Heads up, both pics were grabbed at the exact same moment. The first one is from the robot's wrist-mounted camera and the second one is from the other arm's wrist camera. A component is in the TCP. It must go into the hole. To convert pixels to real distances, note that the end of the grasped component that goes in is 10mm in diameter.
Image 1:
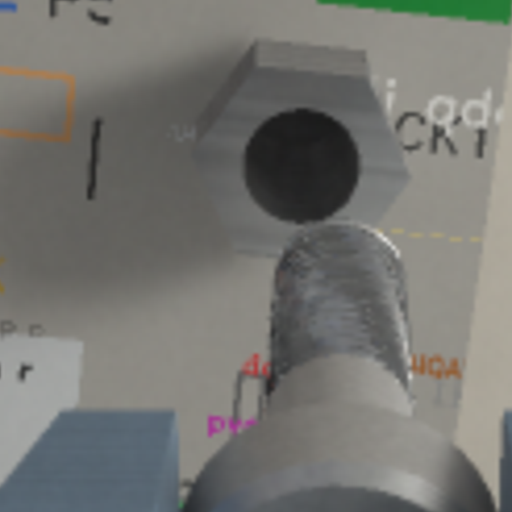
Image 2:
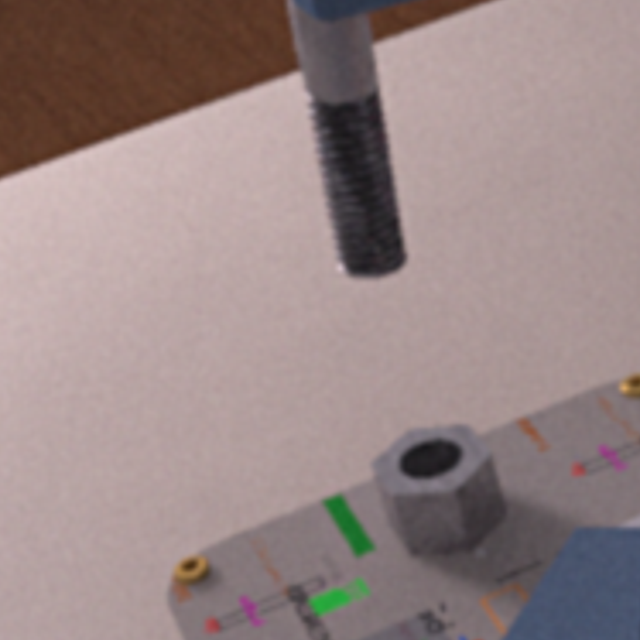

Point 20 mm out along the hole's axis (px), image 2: x=399, y=350

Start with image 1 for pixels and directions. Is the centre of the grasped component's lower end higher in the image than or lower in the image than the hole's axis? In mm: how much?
Lower, 0.6 mm
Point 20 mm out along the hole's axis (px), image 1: x=305, y=225
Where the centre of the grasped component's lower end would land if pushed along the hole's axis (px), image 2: x=427, y=450
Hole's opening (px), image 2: x=430, y=458
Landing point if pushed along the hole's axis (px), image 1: x=327, y=173
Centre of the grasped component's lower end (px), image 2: x=373, y=263
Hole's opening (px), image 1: x=301, y=166

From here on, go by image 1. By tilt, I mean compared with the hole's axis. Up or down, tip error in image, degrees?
Up 5°
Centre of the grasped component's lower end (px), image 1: x=339, y=278

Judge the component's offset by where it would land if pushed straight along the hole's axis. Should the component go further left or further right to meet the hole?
left
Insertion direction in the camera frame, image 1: [-0.03, -0.35, 0.94]
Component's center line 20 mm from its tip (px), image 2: x=349, y=130

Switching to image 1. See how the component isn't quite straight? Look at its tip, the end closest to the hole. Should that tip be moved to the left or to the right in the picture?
Left
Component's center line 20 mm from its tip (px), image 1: x=339, y=386
